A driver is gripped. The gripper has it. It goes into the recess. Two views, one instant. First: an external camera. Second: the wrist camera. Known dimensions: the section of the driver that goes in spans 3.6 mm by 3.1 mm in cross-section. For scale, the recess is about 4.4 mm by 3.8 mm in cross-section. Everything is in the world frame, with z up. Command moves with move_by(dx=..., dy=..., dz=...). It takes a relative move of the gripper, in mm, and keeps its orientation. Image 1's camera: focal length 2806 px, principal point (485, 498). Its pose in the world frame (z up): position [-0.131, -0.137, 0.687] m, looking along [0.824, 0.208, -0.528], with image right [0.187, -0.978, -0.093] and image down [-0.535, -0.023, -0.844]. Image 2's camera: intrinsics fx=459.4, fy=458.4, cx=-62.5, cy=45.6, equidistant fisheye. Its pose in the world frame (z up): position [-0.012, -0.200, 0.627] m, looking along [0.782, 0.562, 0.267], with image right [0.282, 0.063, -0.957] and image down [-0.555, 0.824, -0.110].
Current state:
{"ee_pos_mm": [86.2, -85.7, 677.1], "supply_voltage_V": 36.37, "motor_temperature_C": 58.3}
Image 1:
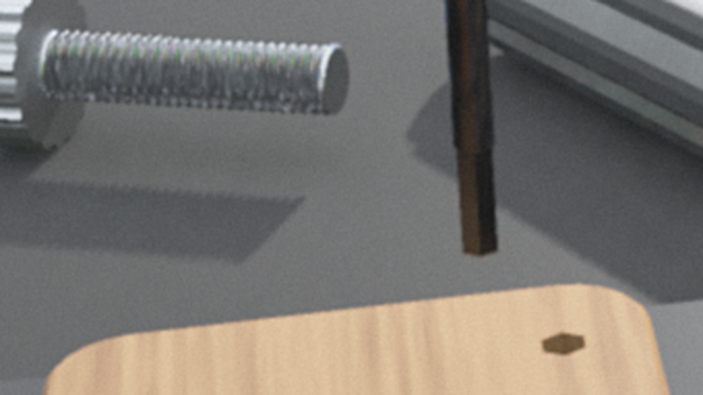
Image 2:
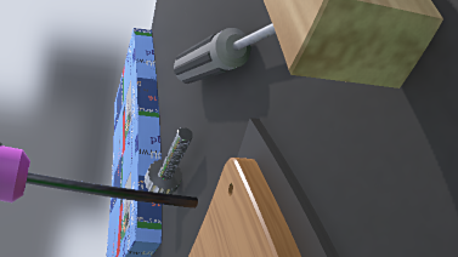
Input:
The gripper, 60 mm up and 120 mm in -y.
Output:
move_by(dx=0.0, dy=-120.0, dz=60.0)
